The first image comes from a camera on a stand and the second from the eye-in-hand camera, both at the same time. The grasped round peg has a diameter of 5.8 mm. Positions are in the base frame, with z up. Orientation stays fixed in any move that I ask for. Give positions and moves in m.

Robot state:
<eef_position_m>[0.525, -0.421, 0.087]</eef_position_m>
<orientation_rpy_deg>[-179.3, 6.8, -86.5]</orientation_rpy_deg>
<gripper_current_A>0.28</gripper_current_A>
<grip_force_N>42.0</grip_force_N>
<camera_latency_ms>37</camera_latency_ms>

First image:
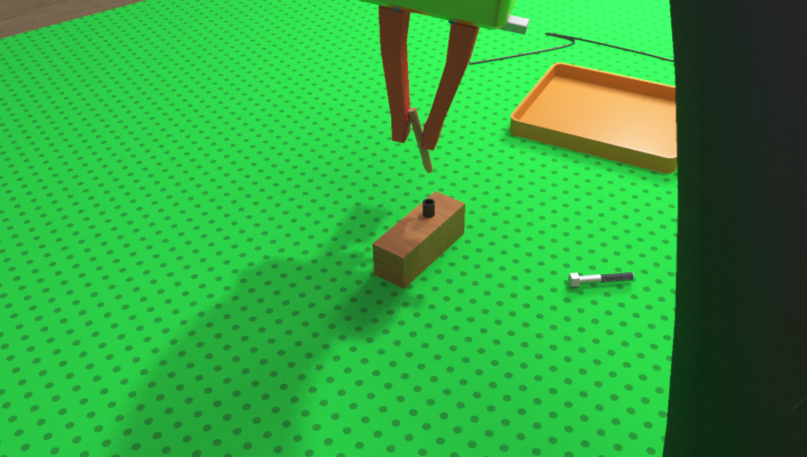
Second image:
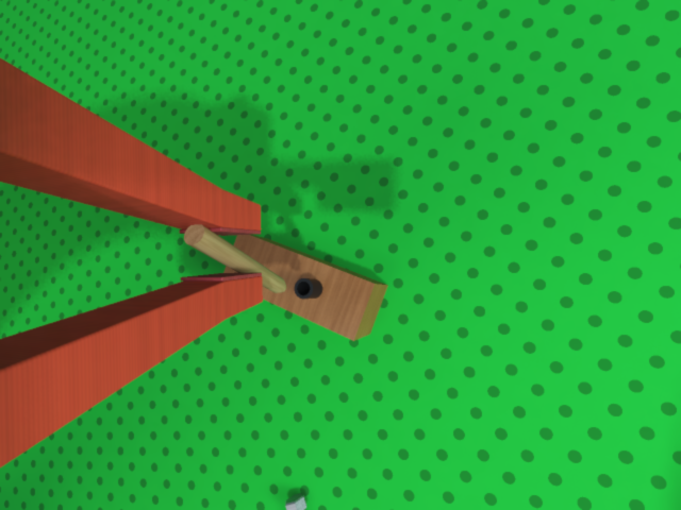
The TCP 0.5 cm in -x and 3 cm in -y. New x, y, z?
[0.520, -0.451, 0.087]
